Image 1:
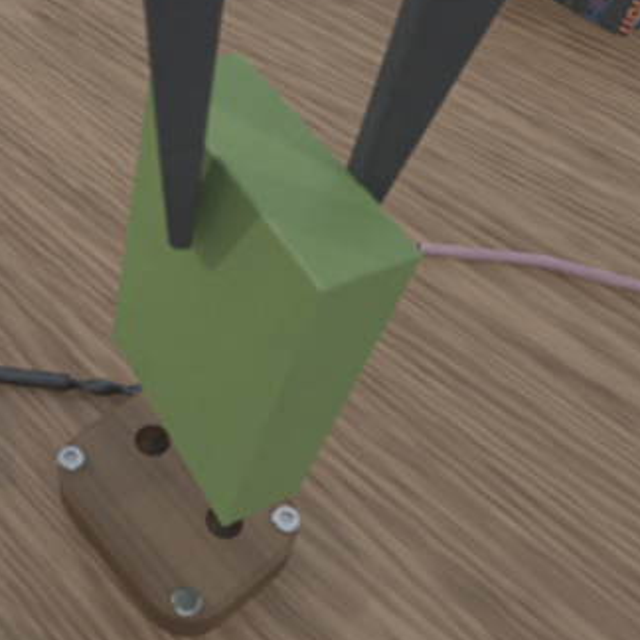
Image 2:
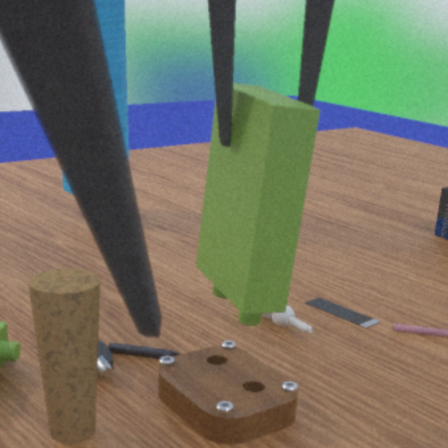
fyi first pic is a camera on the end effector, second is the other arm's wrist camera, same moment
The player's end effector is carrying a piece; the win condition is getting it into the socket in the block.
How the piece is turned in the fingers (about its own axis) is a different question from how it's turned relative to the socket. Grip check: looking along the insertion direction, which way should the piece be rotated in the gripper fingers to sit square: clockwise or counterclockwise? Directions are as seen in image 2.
Clockwise

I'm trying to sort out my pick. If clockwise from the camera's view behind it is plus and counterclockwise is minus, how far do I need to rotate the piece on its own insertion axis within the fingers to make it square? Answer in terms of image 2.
26°

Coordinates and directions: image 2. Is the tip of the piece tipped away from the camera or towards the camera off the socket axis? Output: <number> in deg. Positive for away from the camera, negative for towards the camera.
-1

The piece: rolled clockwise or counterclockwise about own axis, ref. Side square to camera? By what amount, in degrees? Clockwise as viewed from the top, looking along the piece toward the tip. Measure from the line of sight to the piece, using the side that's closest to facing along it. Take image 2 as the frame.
26 degrees counterclockwise

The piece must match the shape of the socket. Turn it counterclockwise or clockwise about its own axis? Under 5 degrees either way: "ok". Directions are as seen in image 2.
counterclockwise

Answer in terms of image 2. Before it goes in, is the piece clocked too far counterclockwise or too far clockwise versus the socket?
clockwise

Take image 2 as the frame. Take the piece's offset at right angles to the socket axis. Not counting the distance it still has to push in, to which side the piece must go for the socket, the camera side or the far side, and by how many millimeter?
To the far side, 3 mm.

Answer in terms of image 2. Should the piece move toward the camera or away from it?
away

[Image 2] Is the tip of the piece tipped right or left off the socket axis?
left

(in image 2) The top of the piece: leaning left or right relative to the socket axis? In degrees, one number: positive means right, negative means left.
5
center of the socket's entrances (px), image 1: [187, 479]
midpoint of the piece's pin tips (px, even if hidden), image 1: [193, 430]
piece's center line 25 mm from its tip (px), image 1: [214, 360]
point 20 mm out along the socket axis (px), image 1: [193, 436]
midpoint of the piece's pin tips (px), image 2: [235, 308]
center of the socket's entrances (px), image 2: [234, 373]
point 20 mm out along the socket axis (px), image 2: [237, 325]
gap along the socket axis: 28 mm
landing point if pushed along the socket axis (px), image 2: [232, 376]
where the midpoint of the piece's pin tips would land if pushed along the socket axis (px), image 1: [184, 492]
